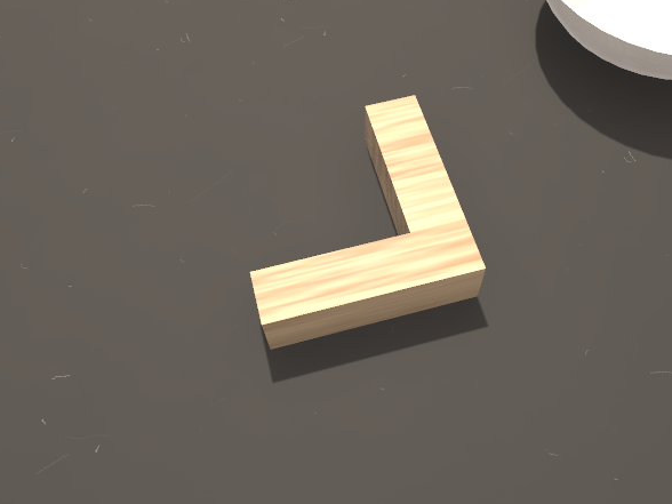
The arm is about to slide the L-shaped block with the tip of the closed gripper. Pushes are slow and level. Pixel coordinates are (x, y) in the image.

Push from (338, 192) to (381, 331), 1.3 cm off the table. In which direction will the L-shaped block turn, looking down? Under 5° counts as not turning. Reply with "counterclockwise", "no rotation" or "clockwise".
counterclockwise

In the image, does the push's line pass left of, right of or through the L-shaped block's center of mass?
Left of it

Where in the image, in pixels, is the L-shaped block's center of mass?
(387, 235)

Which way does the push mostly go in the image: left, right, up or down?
down
